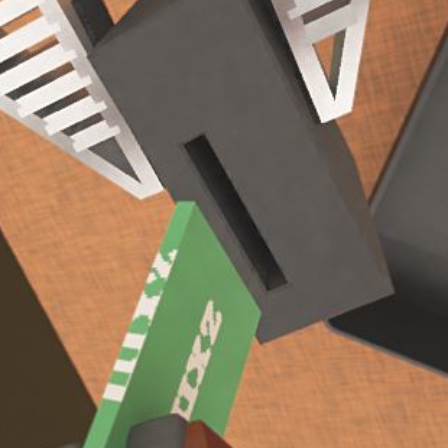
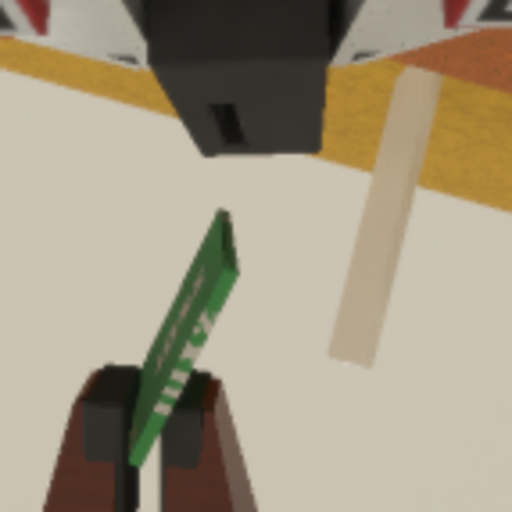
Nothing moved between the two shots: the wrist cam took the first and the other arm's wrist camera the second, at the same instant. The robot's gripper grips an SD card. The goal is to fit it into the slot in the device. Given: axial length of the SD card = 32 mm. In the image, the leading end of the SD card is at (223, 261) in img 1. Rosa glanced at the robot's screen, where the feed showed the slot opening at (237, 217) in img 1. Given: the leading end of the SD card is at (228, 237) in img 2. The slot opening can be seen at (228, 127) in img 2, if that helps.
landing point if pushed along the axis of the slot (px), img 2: (227, 123)
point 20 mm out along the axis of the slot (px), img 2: (230, 262)
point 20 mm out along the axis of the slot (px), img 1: (232, 290)
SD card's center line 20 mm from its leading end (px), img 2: (171, 352)
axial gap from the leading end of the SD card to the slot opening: 16.6 mm

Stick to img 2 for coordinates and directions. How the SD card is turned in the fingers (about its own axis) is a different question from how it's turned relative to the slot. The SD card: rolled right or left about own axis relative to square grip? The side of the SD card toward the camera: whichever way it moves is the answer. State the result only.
right
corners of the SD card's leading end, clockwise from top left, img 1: (178, 200), (195, 200), (261, 311), (246, 309)
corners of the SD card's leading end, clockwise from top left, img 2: (218, 207), (231, 212), (240, 273), (225, 267)
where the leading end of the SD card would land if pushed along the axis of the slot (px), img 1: (229, 204)

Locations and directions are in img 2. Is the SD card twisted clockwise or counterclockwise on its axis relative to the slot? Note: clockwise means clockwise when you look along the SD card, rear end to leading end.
clockwise

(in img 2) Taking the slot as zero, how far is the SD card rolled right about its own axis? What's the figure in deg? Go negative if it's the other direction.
14

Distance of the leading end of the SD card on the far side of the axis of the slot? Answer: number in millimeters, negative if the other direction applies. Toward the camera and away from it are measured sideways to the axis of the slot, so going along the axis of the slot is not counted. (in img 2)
-2.2

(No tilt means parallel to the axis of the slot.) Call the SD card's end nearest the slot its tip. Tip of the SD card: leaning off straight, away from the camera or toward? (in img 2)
Toward

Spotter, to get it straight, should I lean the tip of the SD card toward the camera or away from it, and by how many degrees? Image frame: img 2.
Away from the camera, 26°

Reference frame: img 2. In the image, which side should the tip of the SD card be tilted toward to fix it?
Left

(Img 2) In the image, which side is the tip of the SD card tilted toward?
Right
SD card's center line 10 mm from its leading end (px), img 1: (198, 336)

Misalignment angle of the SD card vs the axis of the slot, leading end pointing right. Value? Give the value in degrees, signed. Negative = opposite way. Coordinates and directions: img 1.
12

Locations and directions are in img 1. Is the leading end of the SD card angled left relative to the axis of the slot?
no

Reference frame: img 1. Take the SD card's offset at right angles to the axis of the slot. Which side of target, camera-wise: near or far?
Near.

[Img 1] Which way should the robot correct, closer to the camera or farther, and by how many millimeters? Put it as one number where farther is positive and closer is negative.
+1.9 mm

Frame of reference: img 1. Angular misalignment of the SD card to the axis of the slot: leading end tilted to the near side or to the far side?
near side

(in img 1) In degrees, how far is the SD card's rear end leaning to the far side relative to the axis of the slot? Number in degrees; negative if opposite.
34
